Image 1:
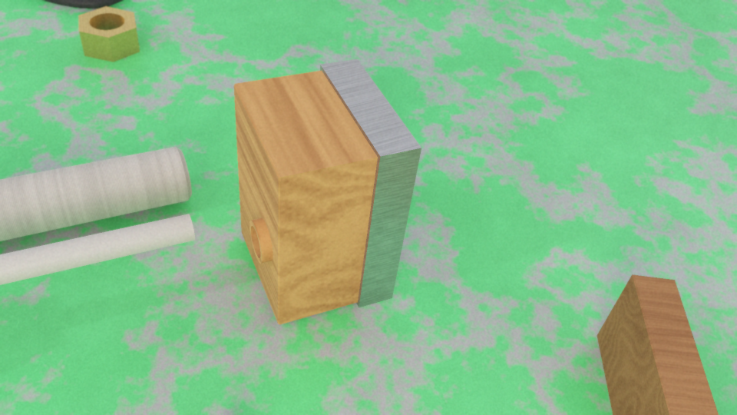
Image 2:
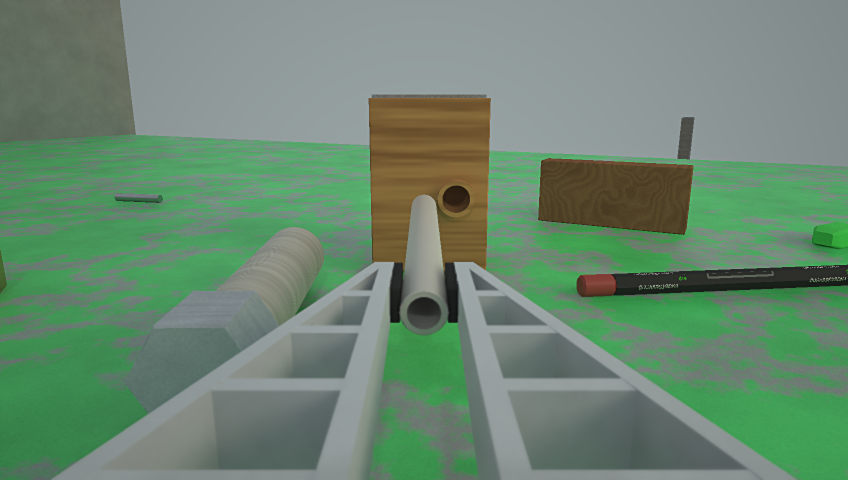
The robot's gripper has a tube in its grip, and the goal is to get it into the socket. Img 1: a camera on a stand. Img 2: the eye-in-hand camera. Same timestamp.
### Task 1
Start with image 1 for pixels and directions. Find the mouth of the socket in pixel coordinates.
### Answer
(255, 242)
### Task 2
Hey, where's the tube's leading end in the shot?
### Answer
(191, 227)
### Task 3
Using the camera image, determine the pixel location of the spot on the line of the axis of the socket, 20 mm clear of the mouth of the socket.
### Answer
(204, 254)
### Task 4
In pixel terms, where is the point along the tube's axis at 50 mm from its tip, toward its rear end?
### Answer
(54, 257)
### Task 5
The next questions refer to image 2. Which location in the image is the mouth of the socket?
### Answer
(456, 199)
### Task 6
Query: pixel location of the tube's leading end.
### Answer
(424, 206)
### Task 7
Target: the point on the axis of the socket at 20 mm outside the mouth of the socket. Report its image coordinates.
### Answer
(458, 207)
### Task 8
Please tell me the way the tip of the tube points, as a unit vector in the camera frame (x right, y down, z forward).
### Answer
[0.00, -0.24, 0.97]
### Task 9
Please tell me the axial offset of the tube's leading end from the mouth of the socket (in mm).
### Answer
21 mm
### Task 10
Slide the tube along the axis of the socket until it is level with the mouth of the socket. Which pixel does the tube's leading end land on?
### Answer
(424, 198)
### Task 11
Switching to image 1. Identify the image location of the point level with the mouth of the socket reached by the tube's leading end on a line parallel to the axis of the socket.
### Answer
(244, 215)
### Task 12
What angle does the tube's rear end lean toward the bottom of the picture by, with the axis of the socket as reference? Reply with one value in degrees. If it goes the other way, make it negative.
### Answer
0
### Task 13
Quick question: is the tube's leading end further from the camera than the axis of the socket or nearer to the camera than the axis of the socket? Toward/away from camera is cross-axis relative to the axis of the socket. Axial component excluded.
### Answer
further
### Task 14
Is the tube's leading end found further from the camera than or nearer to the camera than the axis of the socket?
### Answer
further
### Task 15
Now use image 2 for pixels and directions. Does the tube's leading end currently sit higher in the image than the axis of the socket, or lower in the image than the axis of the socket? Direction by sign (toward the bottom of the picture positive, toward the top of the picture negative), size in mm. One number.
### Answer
0
